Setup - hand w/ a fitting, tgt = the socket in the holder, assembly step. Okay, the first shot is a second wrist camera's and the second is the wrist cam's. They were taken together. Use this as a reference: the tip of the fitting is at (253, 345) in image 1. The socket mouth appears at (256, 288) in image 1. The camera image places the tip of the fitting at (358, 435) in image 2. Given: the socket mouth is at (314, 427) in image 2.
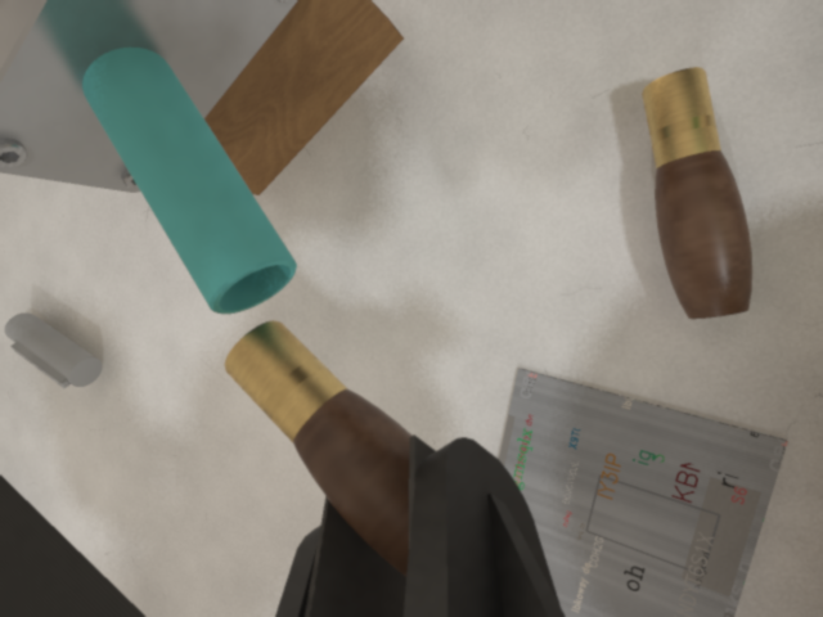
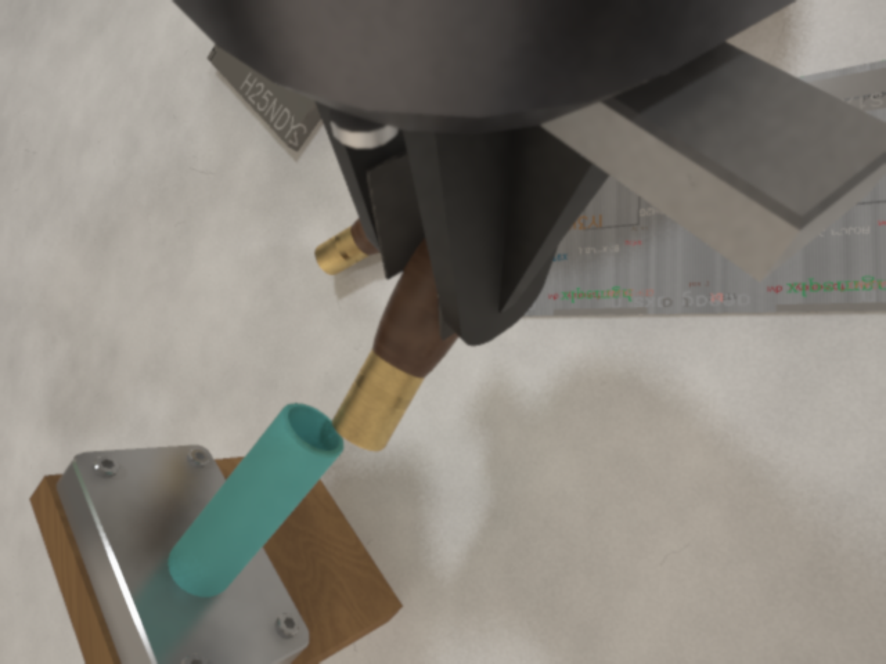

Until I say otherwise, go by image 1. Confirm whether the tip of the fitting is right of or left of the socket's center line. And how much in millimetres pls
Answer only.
4.7 mm left

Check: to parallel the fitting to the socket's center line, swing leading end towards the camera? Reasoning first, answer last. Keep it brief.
If it were straight, the fitting would be seen about 73° from end-on
It's seen about 67° from end-on
Its rear end leans 73 - 67 = 6° towards the camera, so its leading end points away from the camera
Final answer: yes

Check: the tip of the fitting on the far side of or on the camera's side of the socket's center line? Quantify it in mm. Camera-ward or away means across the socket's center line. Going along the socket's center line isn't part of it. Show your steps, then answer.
Image 1: leading end at (253, 345), socket at (256, 288)
Image 2: leading end at (358, 435), socket at (314, 427)
Let g be the gap along the axis, d the offset away from image 1's camera, and s the offset to the right in image 1
s ≈ -4.7 mm
In image 1 it looks 7.4 mm out along the axis: 0.93 g + 0.37 d + 0.01 s = 7.4
In image 2 it looks 7.0 mm across the axis (right is positive): 0.93 d - 0.36 s = 7.0
Solving: g = 5.7 mm, d = 5.7 mm
Final answer: 5.7 mm to the far side

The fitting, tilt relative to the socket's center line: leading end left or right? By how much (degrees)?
12 deg left
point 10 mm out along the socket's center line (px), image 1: (290, 343)
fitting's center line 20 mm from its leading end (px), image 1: (342, 437)
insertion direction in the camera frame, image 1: [-0.55, -0.81, 0.18]
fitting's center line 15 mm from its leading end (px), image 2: (397, 365)
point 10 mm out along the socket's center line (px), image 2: (345, 390)
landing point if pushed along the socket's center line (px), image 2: (339, 456)
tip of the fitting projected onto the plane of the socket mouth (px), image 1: (235, 315)

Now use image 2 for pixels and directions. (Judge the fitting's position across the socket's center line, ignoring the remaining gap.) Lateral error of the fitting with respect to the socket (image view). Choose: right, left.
Right
